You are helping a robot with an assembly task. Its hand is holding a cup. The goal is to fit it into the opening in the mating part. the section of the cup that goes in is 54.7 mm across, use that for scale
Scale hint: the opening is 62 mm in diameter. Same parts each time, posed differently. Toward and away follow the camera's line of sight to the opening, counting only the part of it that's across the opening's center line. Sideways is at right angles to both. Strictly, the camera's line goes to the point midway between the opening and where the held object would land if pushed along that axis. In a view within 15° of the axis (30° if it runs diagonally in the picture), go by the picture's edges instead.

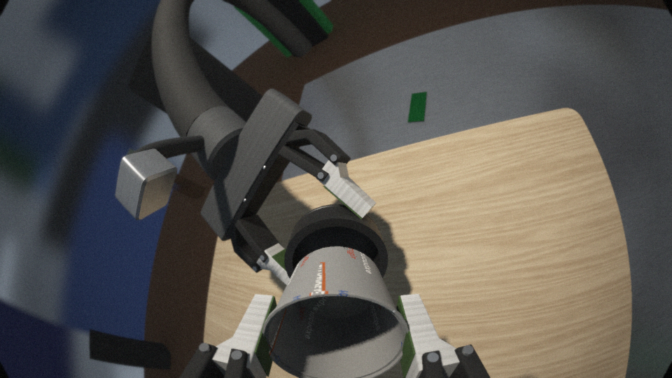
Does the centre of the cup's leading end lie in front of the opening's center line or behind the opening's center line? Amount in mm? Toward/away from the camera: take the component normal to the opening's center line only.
in front, 2.5 mm
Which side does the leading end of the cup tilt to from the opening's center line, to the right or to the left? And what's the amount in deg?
right, 1 degree
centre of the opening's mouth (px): [336, 265]
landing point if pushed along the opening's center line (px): [335, 262]
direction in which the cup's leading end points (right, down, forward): [0.01, -0.21, 0.98]

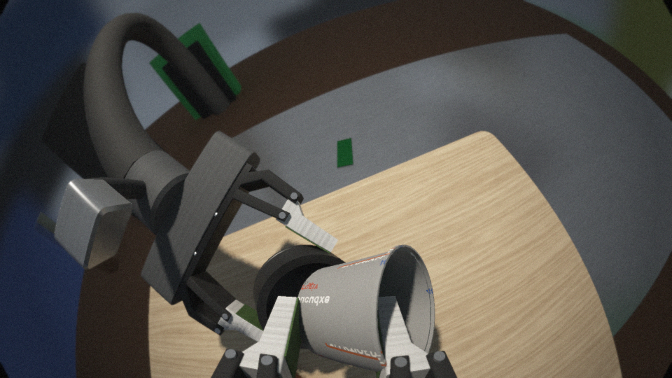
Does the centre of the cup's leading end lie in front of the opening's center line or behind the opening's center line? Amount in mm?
in front, 2.5 mm
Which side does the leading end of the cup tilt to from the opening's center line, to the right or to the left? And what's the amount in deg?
left, 34 degrees
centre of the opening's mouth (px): [313, 306]
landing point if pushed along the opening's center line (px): [320, 297]
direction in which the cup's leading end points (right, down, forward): [-0.75, 0.31, 0.59]

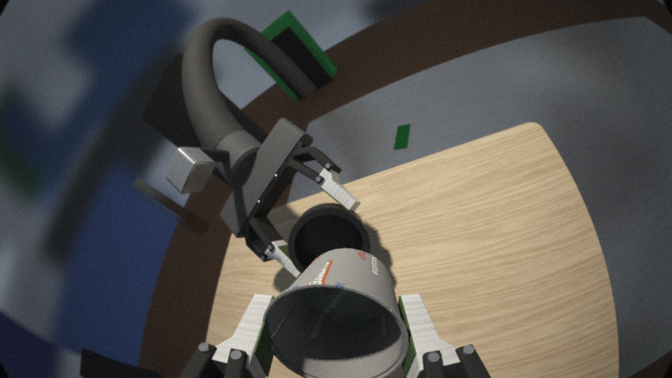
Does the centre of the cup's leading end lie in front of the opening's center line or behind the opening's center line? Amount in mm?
0.0 mm
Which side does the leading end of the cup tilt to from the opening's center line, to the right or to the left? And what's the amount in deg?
right, 10 degrees
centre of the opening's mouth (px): [328, 248]
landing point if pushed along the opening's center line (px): [344, 248]
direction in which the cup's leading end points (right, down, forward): [0.18, -0.13, 0.98]
